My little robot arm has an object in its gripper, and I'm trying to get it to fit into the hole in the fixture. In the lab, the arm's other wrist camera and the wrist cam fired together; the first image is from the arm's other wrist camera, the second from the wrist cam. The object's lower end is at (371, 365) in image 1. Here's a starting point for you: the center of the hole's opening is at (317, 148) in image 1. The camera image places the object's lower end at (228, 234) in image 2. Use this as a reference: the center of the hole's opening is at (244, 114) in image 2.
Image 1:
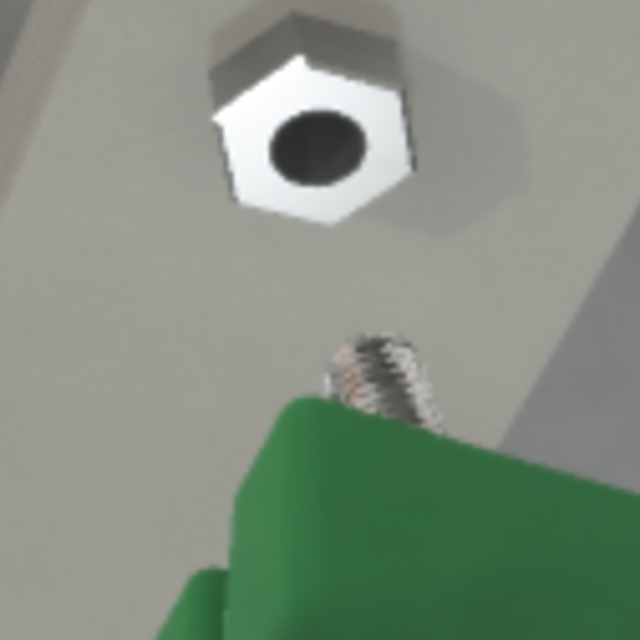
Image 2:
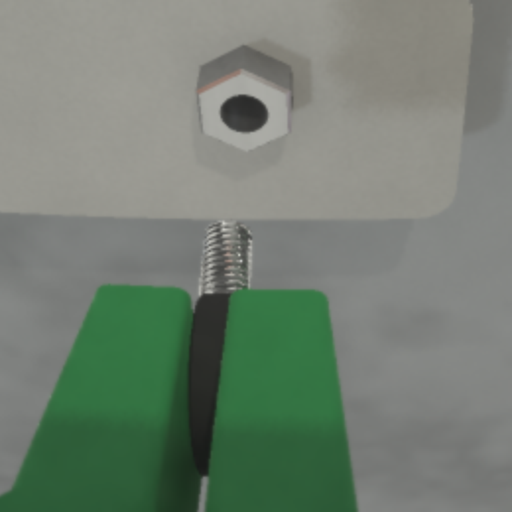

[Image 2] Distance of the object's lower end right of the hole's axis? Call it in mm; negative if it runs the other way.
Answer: -0.2

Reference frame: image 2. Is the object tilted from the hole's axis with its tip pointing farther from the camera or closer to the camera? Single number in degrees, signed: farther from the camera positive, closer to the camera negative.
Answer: -4

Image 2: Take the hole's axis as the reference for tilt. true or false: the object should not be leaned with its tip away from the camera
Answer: false

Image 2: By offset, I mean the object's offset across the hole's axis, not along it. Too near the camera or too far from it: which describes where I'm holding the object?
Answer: Too far from it.
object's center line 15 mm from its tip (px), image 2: (219, 358)
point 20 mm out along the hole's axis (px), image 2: (229, 238)
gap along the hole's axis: 18.3 mm
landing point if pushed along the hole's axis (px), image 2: (241, 121)
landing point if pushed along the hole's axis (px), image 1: (333, 157)
